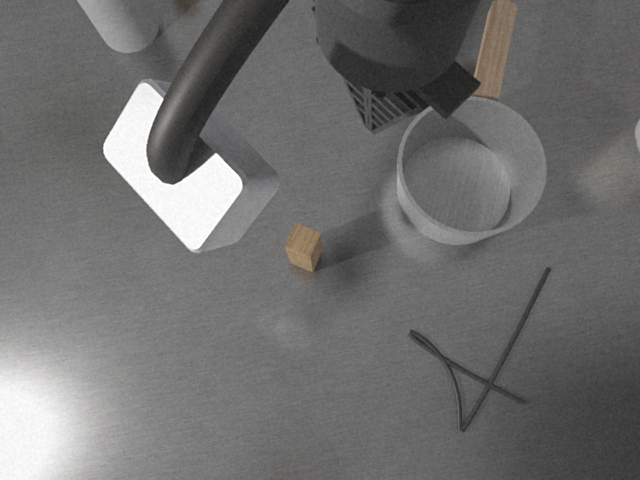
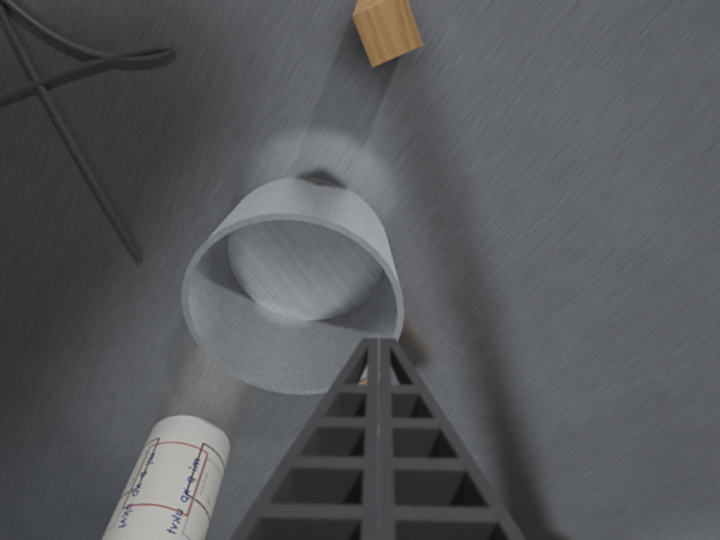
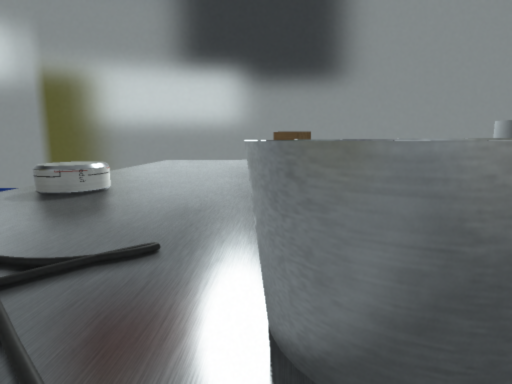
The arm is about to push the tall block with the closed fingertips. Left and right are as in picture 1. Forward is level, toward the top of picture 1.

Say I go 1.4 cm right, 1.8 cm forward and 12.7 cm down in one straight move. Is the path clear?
Yes
